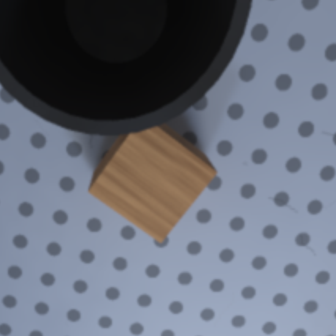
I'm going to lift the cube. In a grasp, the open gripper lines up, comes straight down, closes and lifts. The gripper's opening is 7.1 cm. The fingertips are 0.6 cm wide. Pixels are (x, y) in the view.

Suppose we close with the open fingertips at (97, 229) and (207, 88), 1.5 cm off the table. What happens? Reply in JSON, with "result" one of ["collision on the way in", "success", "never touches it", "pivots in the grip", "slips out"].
{"result": "success"}
